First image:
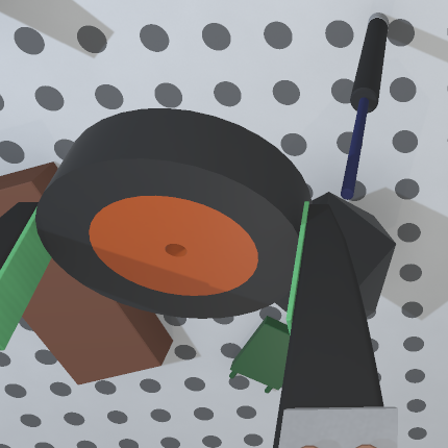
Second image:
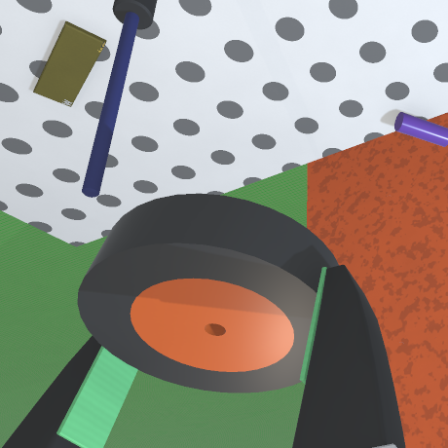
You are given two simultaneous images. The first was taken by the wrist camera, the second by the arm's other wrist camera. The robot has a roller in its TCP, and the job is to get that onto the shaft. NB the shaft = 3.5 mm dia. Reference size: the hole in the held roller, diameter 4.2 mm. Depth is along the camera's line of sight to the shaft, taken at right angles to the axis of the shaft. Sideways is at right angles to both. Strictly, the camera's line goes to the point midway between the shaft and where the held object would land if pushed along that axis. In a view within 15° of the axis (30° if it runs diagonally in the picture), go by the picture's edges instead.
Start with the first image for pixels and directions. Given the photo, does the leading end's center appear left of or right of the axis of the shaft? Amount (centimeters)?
Left, 3.3 cm

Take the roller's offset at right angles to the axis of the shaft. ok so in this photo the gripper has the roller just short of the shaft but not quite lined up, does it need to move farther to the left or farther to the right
farther to the right

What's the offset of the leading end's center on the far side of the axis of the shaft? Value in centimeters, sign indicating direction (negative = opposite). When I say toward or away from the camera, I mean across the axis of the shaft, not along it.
-0.2

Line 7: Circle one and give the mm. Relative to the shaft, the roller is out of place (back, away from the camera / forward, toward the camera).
Forward, toward the camera, 2 mm

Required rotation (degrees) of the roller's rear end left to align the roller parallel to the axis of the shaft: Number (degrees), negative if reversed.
+6

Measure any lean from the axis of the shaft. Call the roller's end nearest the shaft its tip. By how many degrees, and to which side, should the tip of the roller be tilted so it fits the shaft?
6° to the right

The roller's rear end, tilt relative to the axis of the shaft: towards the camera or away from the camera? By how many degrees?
Away, 14°

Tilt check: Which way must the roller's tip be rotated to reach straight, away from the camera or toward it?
The tip must be rotated 14° away from the camera.
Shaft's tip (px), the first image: (346, 195)
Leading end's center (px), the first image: (195, 197)
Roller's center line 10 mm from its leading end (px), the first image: (182, 232)
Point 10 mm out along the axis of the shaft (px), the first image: (343, 216)
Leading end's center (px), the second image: (231, 278)
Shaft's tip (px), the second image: (90, 194)
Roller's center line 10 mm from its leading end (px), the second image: (220, 312)
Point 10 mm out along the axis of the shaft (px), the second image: (81, 229)
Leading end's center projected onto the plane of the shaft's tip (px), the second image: (238, 191)
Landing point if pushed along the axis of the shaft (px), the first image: (225, 146)

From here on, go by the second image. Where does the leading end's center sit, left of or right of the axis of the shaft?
Right
